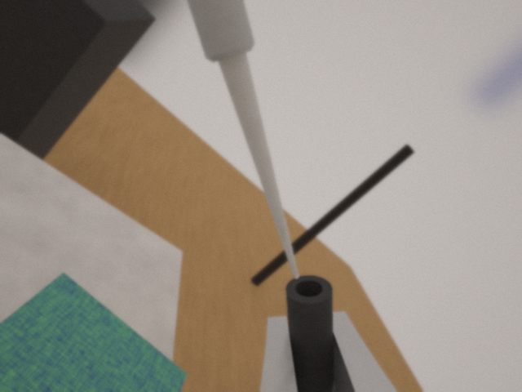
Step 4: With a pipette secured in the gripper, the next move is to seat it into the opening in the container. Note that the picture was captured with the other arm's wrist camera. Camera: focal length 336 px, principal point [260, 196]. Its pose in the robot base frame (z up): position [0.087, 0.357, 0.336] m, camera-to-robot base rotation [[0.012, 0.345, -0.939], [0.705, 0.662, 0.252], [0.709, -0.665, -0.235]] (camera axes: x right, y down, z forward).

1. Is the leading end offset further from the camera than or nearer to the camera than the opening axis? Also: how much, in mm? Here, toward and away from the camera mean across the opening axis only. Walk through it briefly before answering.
Leading end at [296, 277], opening at [308, 288]
Gap along the axis ≈ 5.6 mm
Pushed straight in, it lands at [297, 296]
Its miss has a component of 7.7 px nearer to the camera
Scale that way ≈ 2.44 px/mm
Offset = 7.7 / 2.44 = 3.2 mm
Final answer: 3.2 mm nearer

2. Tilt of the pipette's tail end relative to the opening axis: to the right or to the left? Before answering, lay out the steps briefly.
Leading end at [296, 277]
50 mm back along its center line: [234, 66]
If it were straight, that would be at [284, 56]
The difference has a component of 47.7 px to the left
At about 5.3 px/mm, that's 47.7 / 5.3 = 9.0 mm
Its tail end leans asin(9.0 / 50) = 10° that way, so its leading end points to the right
Final answer: Left

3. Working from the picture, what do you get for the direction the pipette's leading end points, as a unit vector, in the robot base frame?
[-0.08, 0.87, -0.48]

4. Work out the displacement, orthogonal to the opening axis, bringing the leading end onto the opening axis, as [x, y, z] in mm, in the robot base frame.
[-2.8, 2.1, 2.5]

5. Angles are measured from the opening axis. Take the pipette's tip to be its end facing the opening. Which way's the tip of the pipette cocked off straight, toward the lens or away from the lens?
Away

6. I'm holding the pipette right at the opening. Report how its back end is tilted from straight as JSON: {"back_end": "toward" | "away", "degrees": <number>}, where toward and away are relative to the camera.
{"back_end": "toward", "degrees": 6}
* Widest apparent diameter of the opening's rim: 28 px
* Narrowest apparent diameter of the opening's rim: 17 px
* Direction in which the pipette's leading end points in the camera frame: [0.27, 0.87, 0.41]
